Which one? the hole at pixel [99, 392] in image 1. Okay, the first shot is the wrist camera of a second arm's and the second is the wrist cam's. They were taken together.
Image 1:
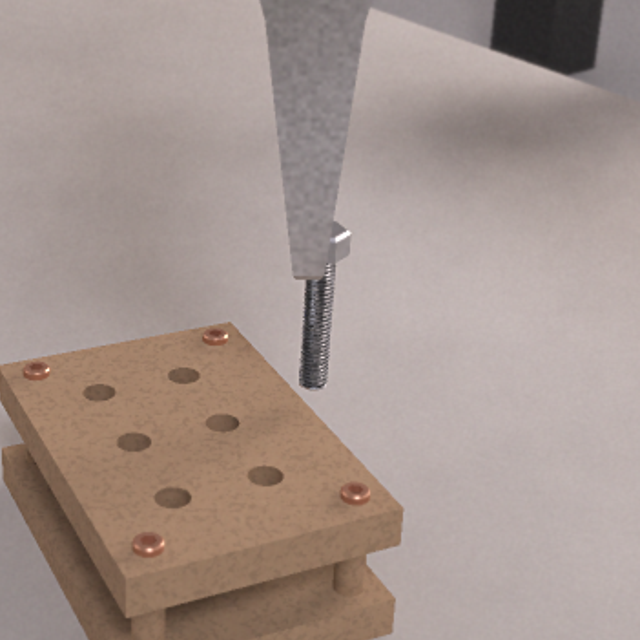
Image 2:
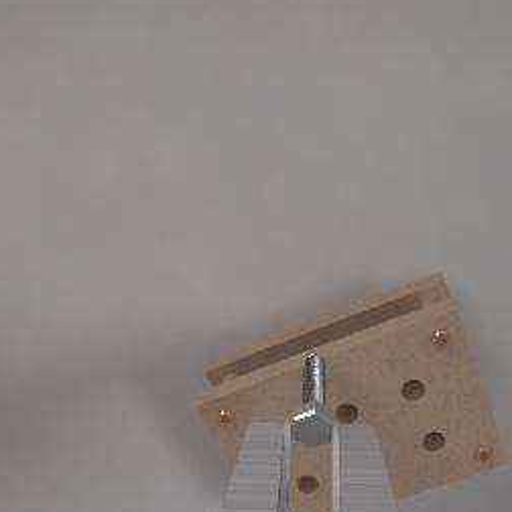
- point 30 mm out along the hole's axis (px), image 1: [96, 233]
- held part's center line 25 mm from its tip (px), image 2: [312, 420]
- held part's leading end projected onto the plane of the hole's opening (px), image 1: [311, 401]
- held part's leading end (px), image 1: [312, 383]
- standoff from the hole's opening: 3.5 mm
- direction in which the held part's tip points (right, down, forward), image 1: [-0.05, 0.91, 0.41]
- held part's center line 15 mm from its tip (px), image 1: [318, 304]
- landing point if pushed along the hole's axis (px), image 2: [315, 356]
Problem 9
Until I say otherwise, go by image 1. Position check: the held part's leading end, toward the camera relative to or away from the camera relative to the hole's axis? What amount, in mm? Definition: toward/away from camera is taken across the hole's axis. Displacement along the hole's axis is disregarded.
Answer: toward, 1.7 mm
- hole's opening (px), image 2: [307, 484]
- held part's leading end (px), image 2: [315, 363]
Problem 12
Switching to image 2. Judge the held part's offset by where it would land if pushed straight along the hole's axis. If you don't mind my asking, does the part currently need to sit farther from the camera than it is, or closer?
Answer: farther
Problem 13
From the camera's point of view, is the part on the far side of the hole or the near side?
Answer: The near side
